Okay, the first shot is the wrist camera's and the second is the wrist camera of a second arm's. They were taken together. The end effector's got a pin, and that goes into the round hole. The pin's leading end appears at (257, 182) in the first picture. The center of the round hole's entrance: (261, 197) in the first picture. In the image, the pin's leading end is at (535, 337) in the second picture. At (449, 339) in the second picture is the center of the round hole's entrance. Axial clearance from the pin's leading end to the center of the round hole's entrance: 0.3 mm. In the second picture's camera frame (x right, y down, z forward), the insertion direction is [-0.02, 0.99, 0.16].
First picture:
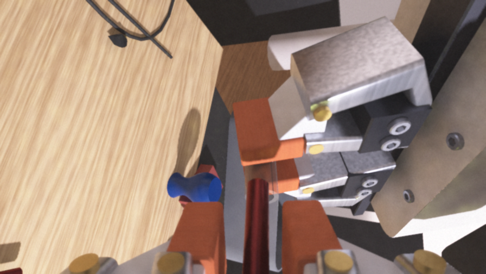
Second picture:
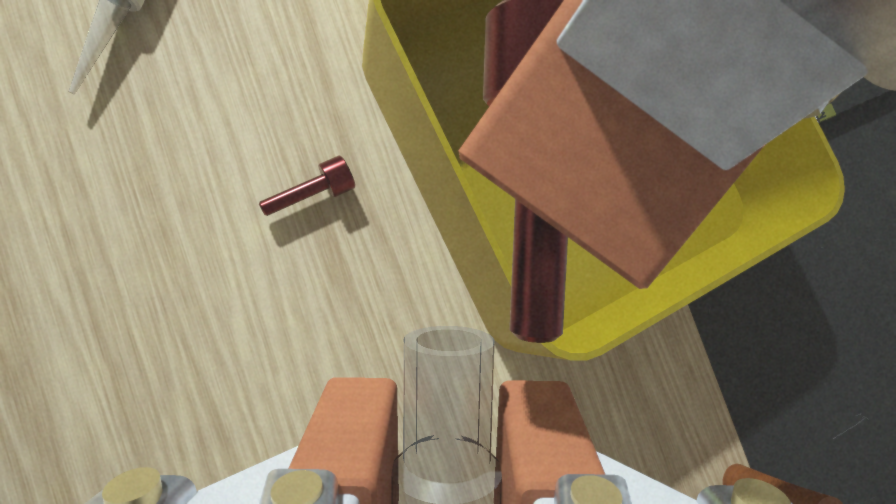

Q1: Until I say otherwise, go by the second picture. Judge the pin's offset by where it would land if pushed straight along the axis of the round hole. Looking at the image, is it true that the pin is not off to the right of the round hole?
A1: No

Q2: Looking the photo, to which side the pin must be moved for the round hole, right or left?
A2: Left

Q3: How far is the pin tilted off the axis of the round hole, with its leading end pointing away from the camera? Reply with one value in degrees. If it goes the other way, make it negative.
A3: -3

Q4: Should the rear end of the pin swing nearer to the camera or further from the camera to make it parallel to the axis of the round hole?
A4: nearer

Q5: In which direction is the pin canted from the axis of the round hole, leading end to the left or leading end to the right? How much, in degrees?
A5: 0°

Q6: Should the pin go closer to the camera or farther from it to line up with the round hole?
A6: Closer

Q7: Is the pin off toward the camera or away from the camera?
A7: away from the camera

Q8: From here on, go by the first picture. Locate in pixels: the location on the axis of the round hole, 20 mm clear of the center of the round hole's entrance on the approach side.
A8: (264, 262)

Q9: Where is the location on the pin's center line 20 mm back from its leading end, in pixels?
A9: (256, 253)

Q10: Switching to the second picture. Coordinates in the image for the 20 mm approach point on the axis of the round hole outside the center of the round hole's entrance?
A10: (451, 174)

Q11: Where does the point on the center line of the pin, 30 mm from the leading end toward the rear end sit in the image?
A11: (547, 87)

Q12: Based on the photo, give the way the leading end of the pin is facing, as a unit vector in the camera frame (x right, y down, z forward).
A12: [-0.03, 0.99, 0.11]

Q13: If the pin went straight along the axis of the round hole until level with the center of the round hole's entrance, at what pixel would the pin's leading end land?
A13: (535, 339)

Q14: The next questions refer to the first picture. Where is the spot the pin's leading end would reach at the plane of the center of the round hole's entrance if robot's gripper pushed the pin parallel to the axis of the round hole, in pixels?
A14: (257, 181)
